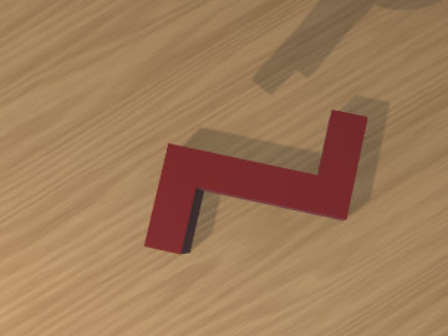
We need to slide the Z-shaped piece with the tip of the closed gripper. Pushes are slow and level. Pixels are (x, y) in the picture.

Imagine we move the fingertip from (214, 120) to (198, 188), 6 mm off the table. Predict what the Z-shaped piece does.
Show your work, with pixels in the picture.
In the picture, it goes mostly down.
The center of mass is at (258, 183).
The push's line passes left of the center of mass.
Pushing down, left of the center of mass, turns it counterclockwise.
Answer: It slides, and turns counterclockwise by about 20° (seen from above).
